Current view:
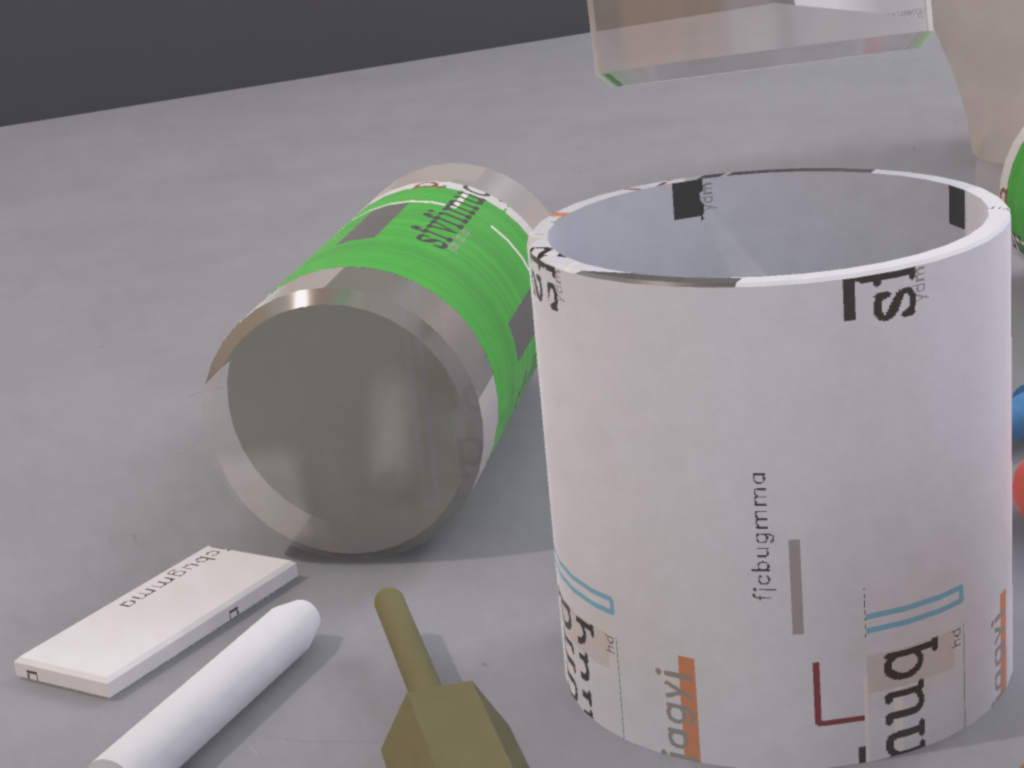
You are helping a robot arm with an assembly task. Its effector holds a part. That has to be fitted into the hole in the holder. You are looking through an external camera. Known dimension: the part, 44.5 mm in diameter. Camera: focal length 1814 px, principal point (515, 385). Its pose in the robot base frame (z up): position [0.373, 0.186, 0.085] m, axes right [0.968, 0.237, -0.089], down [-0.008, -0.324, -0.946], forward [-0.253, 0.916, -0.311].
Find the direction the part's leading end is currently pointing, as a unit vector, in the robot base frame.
[0.08, -0.15, -0.99]
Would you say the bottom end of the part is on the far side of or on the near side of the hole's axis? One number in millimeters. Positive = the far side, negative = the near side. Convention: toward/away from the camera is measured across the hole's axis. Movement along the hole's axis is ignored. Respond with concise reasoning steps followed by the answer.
Leading end at (763, 68), hole at (764, 218)
Gap along the axis ≈ 14.8 mm
Pushed straight in, it lands at (768, 177)
Its miss has a component of 40.6 px to the far side
Scale that way ≈ 1.73 px/mm
Offset = 40.6 / 1.73 = 23.5 mm
=> 23.5
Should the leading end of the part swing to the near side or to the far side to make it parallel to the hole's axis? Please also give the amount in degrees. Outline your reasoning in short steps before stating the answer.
If it were straight, the part would be seen about 81° from end-on
It's seen about 90° from end-on
Its back end leans 90 - 81 = 9° to the far side, so its leading end points to the near side
=> 9 degrees to the far side
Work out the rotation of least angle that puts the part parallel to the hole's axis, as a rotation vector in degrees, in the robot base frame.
[9, 4, 0]
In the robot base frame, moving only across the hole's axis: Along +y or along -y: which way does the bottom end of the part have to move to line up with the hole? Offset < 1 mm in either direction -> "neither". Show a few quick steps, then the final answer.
Move right ≈ -0.9 mm, along [0.99, 0.12, 0.00]
Move to the far side ≈ -23.5 mm, along [-0.12, 0.99, 0.00]
y: -0.9 × 0.12 + -23.5 × 0.99 = -23.4 mm
=> -y
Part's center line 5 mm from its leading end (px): (759, 30)
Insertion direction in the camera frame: [0.09, 0.95, 0.31]
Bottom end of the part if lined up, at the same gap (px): (758, 99)
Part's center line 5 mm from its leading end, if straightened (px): (762, 30)
